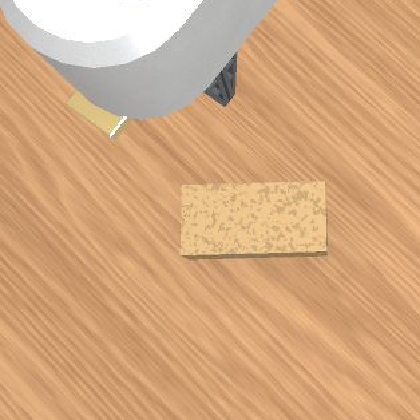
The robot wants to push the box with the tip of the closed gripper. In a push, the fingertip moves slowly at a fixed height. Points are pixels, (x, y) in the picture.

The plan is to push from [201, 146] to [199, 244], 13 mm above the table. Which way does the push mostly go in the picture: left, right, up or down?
down

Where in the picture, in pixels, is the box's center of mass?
[256, 221]

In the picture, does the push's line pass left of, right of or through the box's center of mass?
Left of it

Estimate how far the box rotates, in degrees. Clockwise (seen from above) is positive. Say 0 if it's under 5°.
-37
